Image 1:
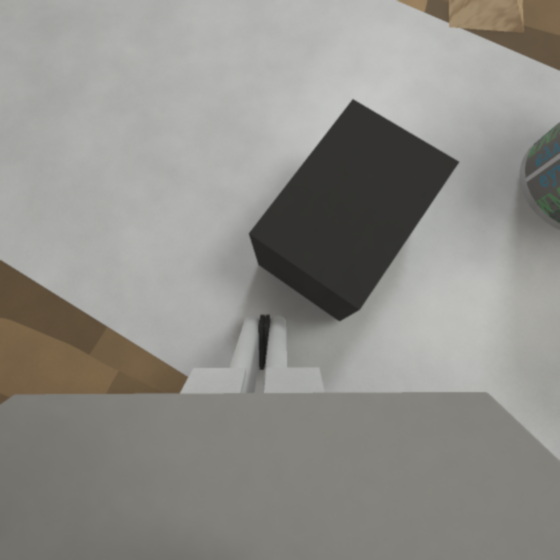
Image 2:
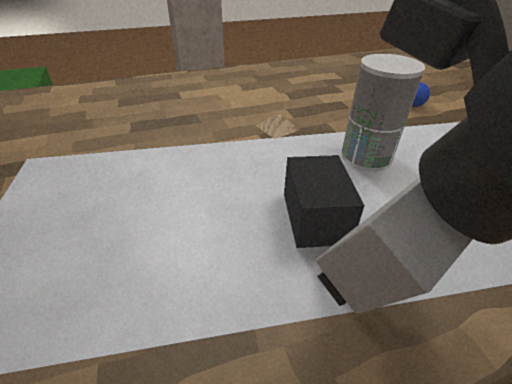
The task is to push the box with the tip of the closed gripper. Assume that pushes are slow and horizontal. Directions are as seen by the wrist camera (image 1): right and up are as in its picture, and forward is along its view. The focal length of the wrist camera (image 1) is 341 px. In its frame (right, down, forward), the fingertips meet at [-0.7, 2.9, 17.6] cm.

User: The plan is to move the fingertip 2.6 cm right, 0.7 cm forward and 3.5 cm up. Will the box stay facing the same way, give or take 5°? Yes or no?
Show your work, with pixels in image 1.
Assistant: The push goes from [265, 335] to [314, 268].
In image 1, it goes mostly up.
The center of mass is at [345, 220]. Projected to the push's height, it's at [339, 233].
The push's line passes through the center of mass.
Pushing up, through the center of mass, slides it with almost no turn.
Answer: Yes

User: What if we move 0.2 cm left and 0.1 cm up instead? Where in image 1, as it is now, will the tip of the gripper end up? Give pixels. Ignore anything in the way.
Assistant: [262, 332]
